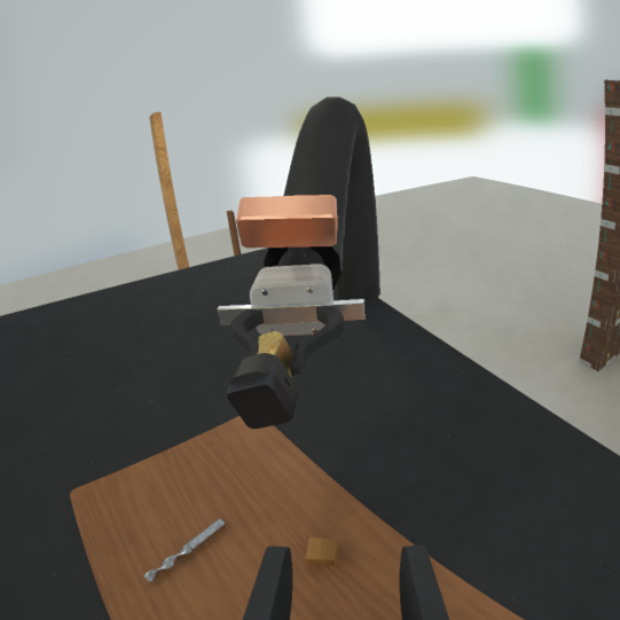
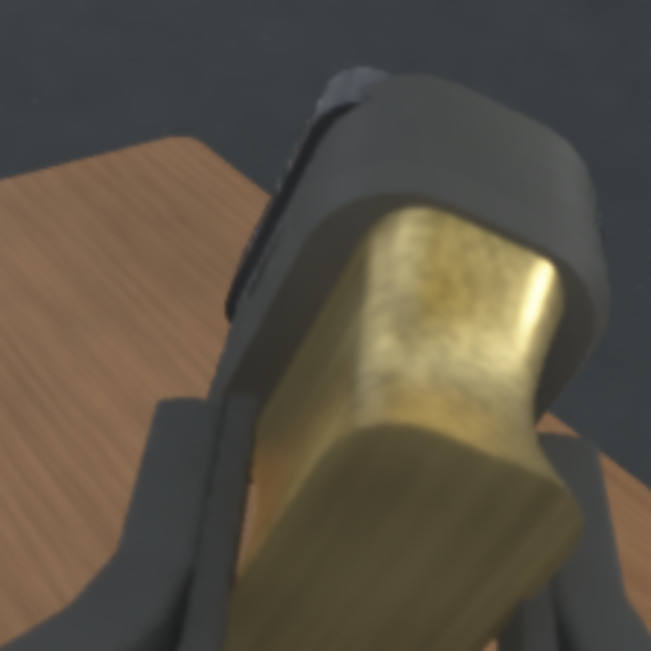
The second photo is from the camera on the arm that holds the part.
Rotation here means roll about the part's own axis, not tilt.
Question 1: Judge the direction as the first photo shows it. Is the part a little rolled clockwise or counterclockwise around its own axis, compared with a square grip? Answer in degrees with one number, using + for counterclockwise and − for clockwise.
19.2
